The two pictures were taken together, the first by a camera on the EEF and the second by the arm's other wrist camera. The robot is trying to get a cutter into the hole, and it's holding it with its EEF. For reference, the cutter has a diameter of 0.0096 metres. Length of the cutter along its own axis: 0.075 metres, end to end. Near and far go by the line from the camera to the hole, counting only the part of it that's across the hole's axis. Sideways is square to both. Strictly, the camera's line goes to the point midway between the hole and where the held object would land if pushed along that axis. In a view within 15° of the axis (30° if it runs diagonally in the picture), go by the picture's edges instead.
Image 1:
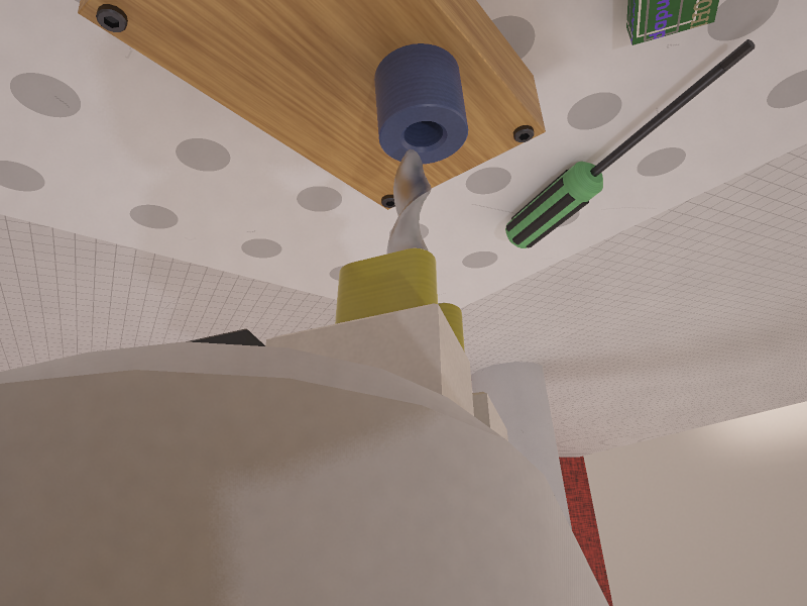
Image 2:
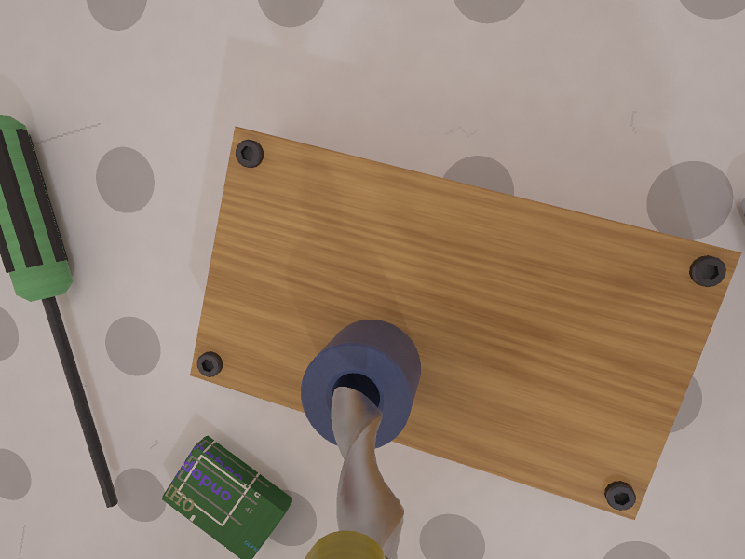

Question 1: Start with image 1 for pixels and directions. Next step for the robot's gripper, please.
Swing the cutter's tail end 5.6 degrees right and 18.4 degrees away from the camera, pivoting on its leading end. Shift the cutter 3 mm right and 1 mm toward the camera. Then guide it straight in.
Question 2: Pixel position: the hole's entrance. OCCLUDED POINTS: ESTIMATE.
(423, 137)
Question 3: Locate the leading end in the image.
(414, 164)
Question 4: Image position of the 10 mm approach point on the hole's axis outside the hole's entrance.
(427, 168)
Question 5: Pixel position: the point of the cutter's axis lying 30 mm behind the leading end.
(408, 242)
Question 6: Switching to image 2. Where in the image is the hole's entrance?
(354, 398)
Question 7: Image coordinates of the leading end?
(354, 400)
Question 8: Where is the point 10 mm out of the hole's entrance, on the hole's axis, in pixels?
(342, 418)
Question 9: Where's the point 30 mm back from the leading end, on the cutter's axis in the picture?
(370, 515)
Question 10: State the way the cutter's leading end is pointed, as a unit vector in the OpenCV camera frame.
[-0.11, -0.32, 0.94]
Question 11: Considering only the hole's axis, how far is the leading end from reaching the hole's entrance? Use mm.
8 mm
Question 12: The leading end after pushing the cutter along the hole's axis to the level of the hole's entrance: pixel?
(363, 386)
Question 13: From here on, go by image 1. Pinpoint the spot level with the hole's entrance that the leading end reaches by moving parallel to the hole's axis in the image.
(411, 140)
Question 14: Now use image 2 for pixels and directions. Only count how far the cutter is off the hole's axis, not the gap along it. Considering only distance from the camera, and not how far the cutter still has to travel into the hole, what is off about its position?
It is too close to the camera
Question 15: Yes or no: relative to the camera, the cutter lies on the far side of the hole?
No
